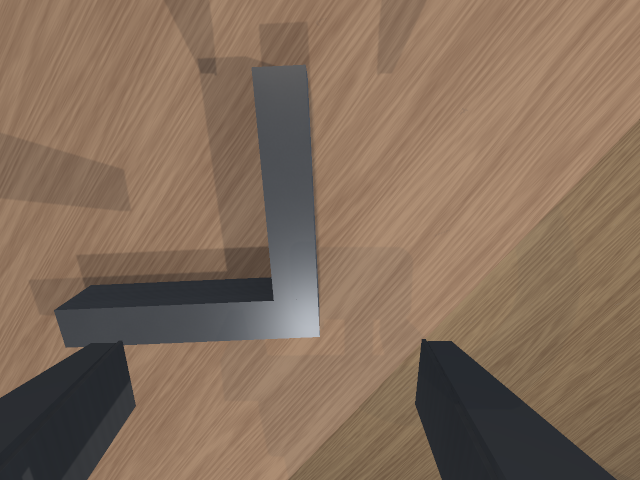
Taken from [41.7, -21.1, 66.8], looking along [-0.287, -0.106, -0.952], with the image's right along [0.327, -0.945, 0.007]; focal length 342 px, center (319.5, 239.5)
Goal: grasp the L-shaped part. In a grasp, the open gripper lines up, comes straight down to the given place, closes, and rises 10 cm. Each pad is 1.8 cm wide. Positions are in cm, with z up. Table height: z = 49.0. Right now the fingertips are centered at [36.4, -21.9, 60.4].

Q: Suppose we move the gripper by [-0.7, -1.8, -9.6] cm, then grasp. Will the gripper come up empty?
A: No

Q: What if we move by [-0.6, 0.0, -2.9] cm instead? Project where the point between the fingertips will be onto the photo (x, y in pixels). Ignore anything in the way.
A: [280, 324]

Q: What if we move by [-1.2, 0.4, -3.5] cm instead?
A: [265, 327]

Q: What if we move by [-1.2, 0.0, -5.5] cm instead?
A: [282, 301]

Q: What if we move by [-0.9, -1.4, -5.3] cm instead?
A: [319, 308]

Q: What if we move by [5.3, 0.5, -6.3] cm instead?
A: [325, 130]

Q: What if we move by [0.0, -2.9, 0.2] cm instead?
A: [393, 413]
